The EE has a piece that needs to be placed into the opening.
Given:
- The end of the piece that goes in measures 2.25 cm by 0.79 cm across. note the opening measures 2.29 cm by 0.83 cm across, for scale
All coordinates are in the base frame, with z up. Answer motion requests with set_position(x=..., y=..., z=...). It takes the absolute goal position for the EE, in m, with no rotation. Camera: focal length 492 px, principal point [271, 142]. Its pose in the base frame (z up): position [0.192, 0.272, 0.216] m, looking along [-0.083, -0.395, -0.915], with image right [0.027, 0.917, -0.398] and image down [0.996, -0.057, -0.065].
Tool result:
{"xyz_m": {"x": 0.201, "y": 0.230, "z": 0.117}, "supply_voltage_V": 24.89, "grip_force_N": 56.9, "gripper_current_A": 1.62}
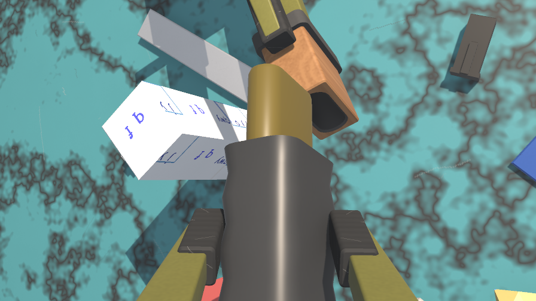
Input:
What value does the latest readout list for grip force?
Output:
56.9 N
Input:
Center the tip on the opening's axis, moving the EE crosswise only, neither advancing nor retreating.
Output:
set_position(x=0.207, y=0.233, z=0.094)
